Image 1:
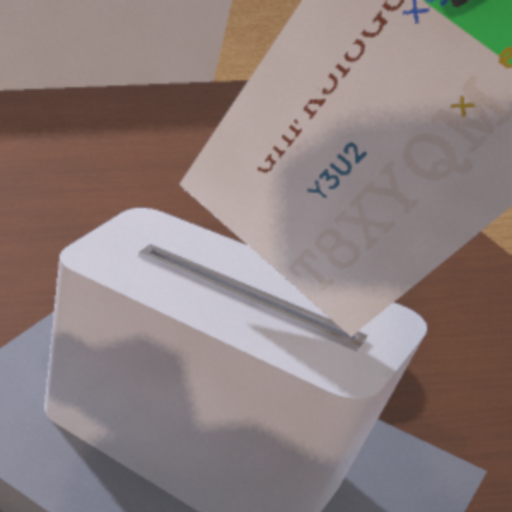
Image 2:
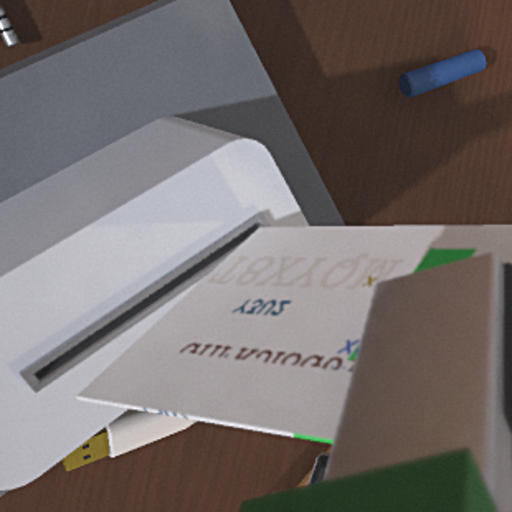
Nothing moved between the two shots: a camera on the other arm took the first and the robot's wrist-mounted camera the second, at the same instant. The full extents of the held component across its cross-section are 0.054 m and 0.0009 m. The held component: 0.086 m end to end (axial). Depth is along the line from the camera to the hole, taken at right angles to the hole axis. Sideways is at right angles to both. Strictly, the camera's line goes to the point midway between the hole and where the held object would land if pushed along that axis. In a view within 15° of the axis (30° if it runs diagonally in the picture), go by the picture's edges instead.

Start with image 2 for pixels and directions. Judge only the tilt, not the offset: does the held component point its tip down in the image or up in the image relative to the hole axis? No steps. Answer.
down
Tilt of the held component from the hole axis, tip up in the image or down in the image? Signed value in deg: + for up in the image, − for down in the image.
-8
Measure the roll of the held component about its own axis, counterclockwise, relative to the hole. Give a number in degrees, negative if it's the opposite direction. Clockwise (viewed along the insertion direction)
-1
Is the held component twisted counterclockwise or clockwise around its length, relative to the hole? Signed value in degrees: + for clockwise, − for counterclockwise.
1
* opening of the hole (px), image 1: (244, 290)
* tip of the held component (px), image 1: (262, 257)
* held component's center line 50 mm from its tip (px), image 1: (431, 70)
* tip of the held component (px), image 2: (180, 301)
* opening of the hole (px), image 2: (159, 294)
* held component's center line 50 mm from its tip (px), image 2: (352, 312)
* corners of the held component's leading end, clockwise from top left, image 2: (81, 390), (255, 230), (257, 233), (83, 393)
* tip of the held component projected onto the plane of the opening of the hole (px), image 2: (166, 289)
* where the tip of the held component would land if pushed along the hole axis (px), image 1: (251, 292)
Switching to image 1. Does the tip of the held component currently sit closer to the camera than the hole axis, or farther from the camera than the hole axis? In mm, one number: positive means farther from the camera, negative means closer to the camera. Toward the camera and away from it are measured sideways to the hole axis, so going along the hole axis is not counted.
-0.4
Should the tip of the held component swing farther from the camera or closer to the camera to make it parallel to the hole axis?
closer
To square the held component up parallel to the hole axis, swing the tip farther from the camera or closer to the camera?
closer
